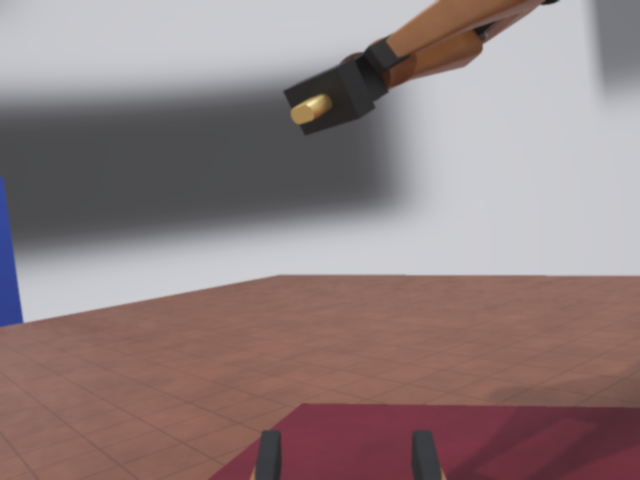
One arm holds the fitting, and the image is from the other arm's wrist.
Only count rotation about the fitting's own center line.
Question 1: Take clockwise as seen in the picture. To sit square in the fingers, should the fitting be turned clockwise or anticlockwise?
Anticlockwise
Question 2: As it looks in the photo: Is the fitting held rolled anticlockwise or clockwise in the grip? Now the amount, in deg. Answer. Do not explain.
Clockwise, 18°
